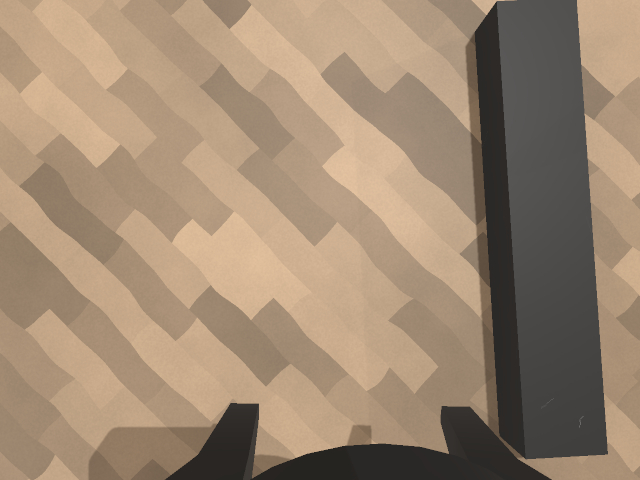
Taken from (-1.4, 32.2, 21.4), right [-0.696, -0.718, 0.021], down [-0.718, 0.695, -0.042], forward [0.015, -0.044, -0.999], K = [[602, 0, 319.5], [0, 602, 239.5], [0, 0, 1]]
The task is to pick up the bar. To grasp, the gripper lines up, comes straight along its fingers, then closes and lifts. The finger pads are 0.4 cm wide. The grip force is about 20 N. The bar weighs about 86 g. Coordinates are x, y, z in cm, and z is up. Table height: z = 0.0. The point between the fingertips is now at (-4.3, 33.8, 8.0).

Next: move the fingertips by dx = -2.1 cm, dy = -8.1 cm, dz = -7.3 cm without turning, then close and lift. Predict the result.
It's held firmly, and lifts cleanly.

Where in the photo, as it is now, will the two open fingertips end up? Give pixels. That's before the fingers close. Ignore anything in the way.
(487, 238) and (602, 241)

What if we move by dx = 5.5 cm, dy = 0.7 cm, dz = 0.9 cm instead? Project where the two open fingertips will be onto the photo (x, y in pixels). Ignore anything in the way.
(43, 250) and (239, 254)

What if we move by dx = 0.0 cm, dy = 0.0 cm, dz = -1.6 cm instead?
(264, 394) and (426, 397)
